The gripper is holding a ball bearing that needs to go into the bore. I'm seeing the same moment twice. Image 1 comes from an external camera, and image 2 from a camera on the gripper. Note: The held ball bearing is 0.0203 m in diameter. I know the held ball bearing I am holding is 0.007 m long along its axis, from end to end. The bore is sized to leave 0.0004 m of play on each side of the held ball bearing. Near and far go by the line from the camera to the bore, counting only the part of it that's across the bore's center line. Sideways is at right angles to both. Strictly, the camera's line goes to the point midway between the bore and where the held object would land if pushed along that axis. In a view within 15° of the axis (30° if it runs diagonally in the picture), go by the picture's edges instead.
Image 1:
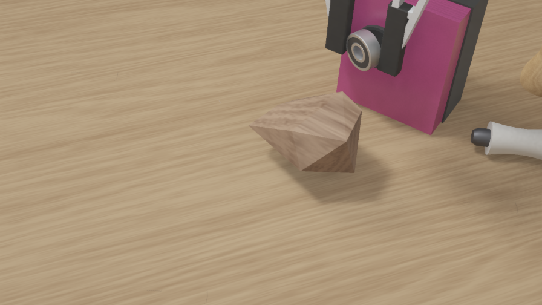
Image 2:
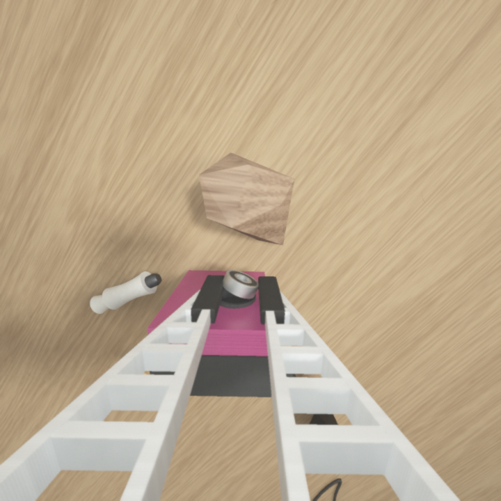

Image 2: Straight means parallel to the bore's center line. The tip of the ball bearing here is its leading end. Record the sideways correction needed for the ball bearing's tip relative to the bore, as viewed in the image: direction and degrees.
Right, 22°
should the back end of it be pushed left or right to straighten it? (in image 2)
left
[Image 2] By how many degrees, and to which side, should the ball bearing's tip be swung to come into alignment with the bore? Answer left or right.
22 degrees, right
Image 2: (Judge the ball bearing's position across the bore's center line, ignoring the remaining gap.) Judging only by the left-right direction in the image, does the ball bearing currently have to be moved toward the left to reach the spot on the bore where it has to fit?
Yes
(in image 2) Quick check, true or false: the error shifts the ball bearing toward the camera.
True
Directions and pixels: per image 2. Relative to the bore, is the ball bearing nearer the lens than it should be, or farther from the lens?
Nearer
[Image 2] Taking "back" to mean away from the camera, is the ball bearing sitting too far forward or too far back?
too far forward
